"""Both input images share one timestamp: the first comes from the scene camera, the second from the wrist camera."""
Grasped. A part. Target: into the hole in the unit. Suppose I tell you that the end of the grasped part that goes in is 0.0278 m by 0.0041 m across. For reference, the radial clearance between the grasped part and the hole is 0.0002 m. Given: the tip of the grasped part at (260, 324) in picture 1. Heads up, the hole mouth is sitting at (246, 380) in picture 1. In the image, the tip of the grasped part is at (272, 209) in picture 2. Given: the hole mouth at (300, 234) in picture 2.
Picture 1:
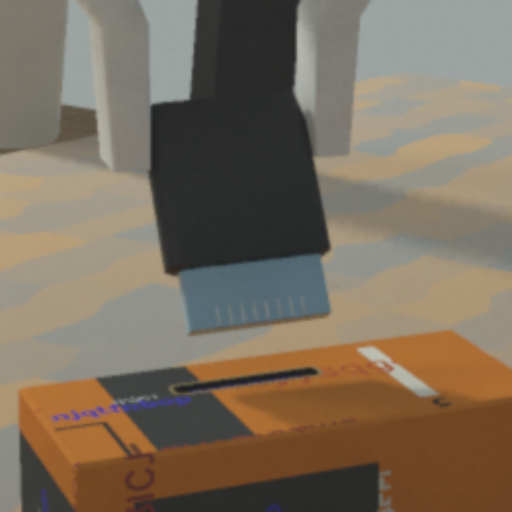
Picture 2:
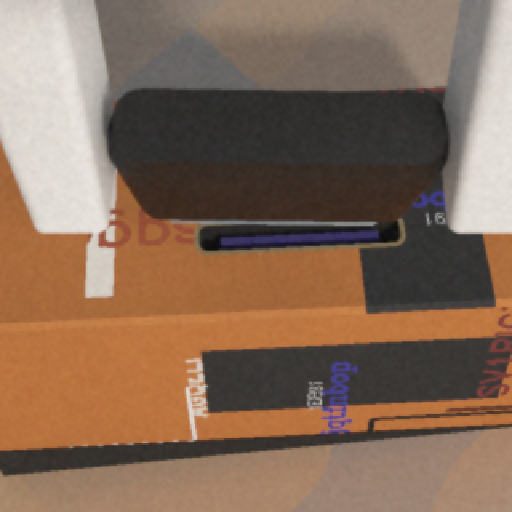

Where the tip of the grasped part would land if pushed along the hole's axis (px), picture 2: (273, 253)
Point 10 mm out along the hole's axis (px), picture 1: (246, 329)
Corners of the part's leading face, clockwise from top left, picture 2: (167, 192), (378, 194), (378, 226), (166, 223)

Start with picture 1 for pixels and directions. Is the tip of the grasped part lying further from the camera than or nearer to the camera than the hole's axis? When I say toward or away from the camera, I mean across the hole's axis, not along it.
Further

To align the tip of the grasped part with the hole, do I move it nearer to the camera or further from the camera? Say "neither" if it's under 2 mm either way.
Nearer
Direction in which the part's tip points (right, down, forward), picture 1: [0.20, 0.93, -0.32]

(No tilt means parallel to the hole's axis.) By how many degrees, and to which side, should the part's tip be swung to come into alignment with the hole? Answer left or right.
10 degrees, left

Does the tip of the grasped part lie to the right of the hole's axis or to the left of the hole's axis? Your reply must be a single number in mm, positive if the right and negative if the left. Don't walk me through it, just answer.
3

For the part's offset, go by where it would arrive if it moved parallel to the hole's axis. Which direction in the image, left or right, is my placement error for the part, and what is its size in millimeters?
Right, 3 mm
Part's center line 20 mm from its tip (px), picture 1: (242, 223)

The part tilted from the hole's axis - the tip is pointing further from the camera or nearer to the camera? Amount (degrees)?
Nearer, 29°

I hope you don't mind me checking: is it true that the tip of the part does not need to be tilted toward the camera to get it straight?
Yes
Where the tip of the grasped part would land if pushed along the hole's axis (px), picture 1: (260, 372)
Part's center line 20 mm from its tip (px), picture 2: (275, 179)
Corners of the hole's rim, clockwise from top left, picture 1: (170, 386), (312, 367), (321, 374), (177, 394)

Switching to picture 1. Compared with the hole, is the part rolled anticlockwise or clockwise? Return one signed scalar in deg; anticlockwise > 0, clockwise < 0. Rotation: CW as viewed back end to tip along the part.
-3

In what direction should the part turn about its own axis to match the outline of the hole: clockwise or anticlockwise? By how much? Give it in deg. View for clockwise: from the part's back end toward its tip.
Anticlockwise, 3°
